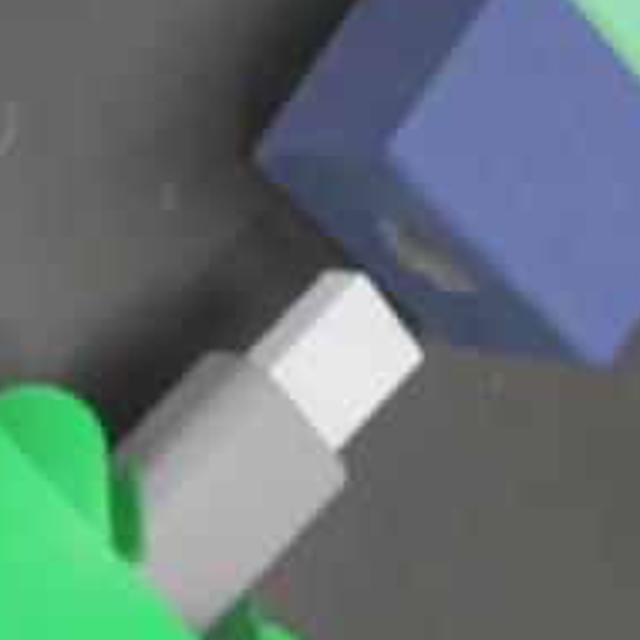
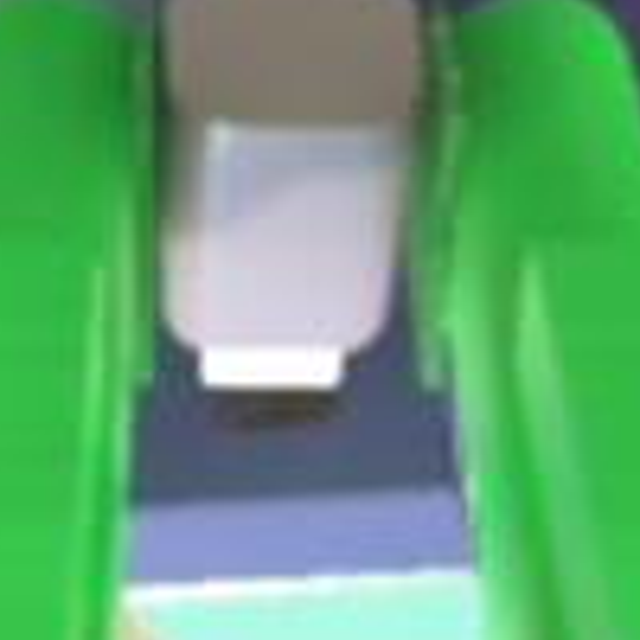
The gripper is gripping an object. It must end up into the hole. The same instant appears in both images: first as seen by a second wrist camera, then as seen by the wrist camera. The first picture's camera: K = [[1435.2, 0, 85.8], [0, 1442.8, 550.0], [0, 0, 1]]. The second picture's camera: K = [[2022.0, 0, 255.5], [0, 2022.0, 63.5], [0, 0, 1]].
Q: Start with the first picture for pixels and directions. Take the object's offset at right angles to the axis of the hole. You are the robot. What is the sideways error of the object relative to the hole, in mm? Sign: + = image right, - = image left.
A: -1 mm
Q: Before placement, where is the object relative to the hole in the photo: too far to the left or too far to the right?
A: It's too far to the left.
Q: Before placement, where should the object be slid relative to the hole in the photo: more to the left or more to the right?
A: It should be slid more to the right.
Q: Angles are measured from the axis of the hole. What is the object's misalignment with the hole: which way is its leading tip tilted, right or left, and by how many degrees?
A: Right, 8.6 degrees
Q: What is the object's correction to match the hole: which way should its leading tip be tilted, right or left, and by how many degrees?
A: Left, 8.6 degrees
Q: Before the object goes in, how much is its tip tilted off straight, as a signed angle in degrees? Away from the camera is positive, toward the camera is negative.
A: +4.7°
